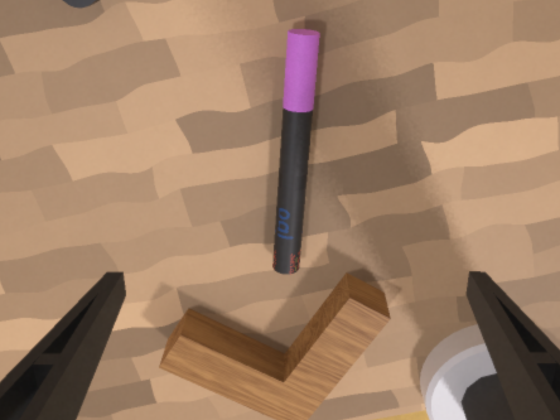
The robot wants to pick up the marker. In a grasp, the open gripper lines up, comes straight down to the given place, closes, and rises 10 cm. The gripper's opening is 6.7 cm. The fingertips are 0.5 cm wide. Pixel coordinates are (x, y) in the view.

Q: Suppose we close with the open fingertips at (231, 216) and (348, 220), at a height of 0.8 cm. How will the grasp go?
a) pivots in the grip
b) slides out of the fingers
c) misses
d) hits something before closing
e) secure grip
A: e
